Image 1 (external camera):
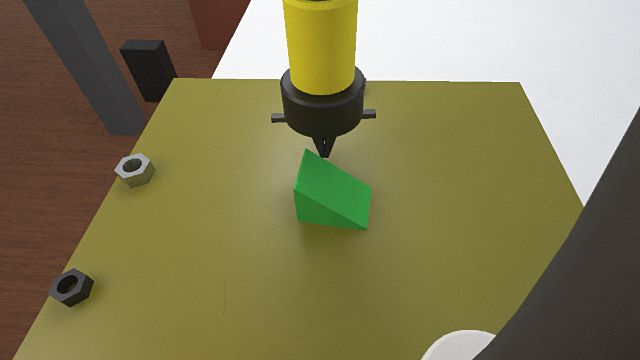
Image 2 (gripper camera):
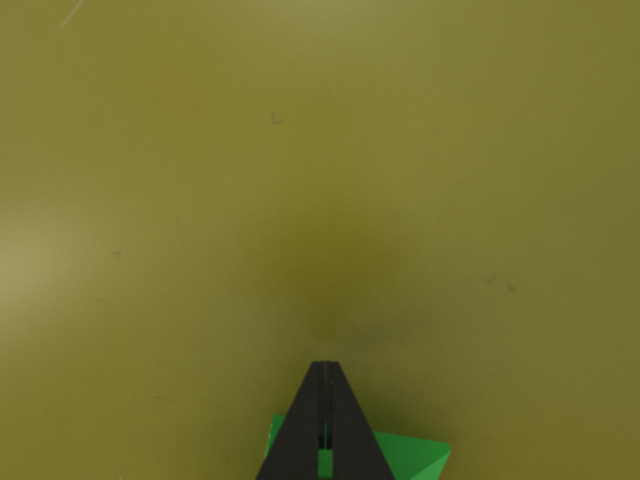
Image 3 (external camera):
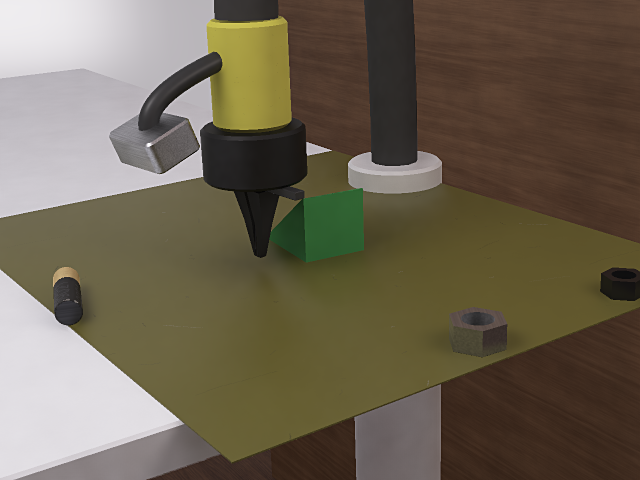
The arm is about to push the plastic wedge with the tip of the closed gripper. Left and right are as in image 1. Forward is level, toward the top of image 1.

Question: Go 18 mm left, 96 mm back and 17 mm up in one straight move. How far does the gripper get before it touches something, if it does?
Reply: About 24 mm
